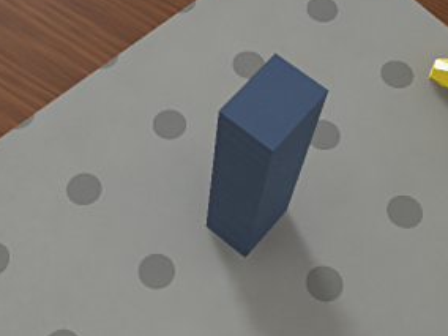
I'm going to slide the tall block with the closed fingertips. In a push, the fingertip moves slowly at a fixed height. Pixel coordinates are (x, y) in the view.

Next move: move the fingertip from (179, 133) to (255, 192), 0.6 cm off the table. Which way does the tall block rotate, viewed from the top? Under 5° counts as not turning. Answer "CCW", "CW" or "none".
CW
